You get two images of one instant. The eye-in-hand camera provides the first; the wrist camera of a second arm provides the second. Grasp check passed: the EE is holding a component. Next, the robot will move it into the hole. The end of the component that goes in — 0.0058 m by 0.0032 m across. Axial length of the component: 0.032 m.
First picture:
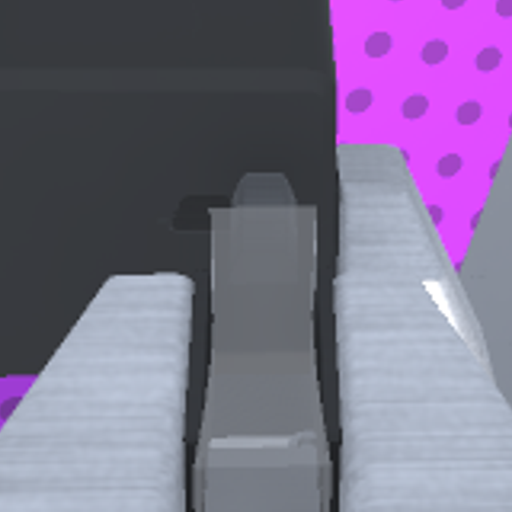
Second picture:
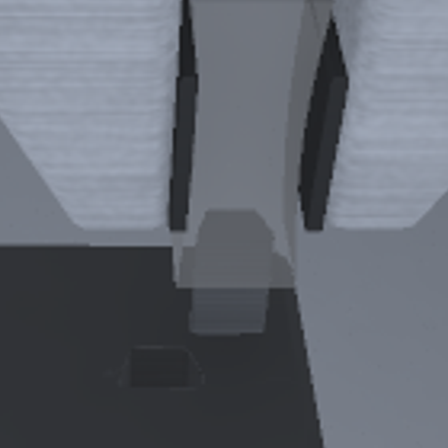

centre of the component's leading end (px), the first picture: (263, 187)
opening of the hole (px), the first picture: (206, 213)
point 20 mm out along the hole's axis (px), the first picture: (194, 390)
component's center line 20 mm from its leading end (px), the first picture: (263, 362)
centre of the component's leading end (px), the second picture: (225, 318)
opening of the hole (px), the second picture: (160, 366)
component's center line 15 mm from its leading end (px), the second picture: (238, 173)
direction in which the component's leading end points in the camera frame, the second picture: [-0.01, 0.84, 0.55]
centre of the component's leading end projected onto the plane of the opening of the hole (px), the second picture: (224, 329)
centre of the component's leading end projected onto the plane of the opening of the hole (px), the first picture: (263, 178)
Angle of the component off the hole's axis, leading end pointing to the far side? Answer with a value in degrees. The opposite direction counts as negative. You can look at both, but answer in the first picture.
0.0
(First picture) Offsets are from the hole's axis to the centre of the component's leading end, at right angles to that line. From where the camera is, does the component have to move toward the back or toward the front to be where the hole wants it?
back
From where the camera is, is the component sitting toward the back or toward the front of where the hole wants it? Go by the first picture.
front
